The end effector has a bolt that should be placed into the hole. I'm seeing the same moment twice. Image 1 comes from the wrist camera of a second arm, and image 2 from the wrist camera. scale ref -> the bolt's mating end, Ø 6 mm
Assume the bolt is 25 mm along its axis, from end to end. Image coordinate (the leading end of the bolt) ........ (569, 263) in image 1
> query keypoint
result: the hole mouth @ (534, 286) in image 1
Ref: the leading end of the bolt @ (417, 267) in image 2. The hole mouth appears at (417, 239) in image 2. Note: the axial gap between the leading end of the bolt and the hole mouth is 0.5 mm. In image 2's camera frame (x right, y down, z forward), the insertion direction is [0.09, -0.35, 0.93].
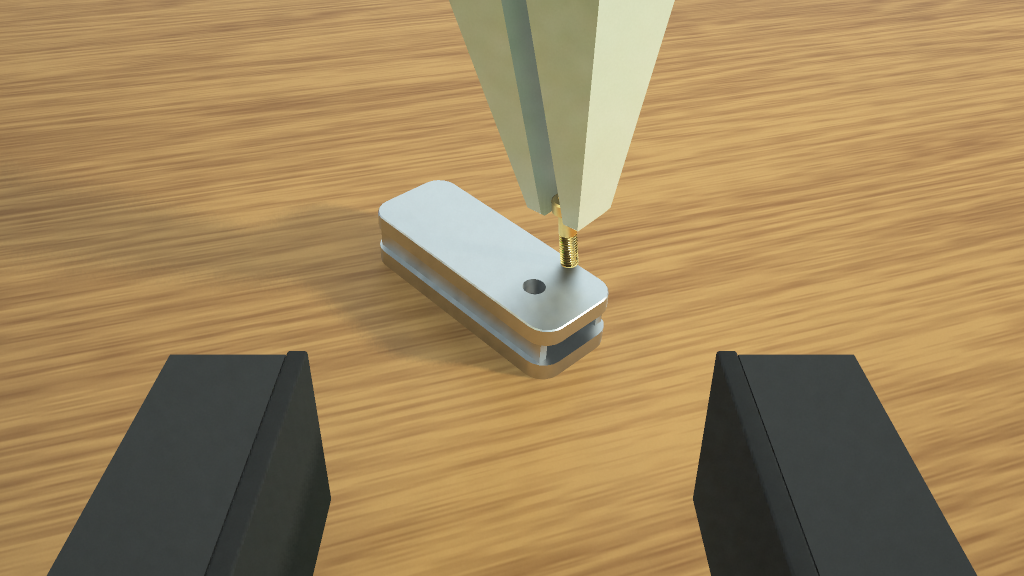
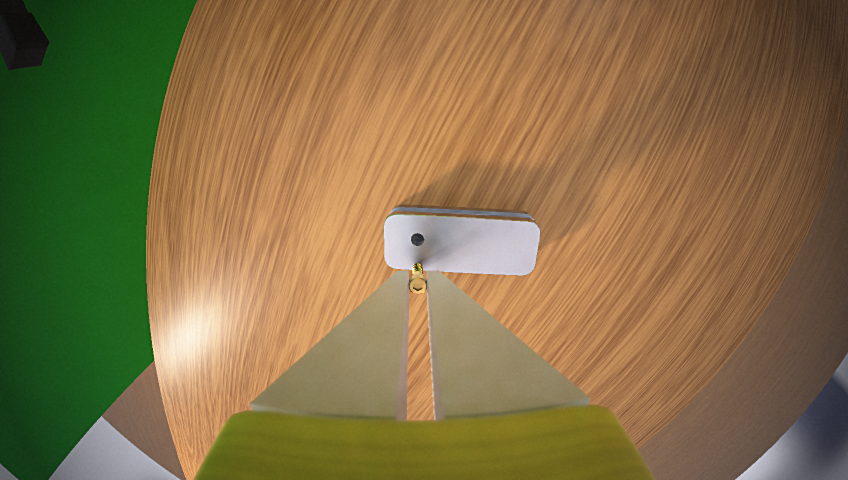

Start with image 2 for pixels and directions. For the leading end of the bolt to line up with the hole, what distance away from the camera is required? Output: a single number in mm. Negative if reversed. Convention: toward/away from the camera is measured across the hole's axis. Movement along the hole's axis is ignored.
-16.1

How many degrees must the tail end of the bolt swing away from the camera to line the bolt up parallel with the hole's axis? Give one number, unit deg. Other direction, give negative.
6

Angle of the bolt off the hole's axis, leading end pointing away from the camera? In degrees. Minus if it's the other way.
6

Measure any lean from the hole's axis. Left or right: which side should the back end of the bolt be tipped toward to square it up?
Left

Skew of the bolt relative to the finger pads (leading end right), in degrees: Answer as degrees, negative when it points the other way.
0
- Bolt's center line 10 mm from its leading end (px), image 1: (568, 238)
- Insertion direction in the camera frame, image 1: [-0.05, 0.76, 0.65]
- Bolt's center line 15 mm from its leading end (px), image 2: (417, 278)
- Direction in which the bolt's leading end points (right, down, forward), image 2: [-0.02, -0.29, 0.96]
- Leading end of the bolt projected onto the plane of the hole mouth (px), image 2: (417, 267)
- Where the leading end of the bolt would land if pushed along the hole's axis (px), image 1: (569, 264)

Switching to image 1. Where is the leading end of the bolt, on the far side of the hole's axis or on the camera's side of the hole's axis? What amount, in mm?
12.9 mm to the far side

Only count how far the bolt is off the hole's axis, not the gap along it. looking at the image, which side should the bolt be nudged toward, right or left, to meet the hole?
left
